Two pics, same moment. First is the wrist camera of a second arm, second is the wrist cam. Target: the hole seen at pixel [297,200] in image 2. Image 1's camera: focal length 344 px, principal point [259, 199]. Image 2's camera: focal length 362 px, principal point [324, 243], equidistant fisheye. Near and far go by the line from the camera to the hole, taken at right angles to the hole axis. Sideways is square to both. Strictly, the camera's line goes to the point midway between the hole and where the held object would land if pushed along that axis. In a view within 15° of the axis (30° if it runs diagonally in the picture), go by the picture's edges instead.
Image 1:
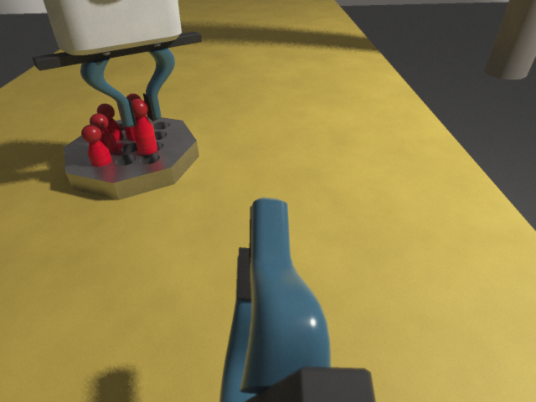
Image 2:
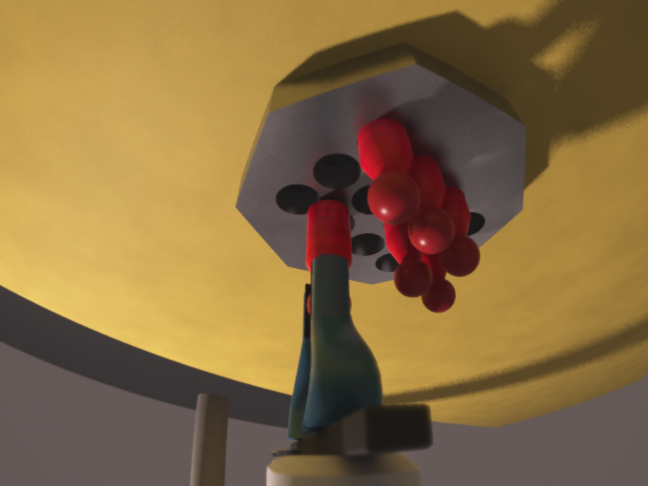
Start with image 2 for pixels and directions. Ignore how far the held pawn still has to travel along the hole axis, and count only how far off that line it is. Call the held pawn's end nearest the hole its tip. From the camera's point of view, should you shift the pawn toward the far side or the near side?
The near side

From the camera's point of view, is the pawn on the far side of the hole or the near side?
The far side

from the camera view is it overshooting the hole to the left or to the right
to the right

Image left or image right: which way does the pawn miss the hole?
Image right
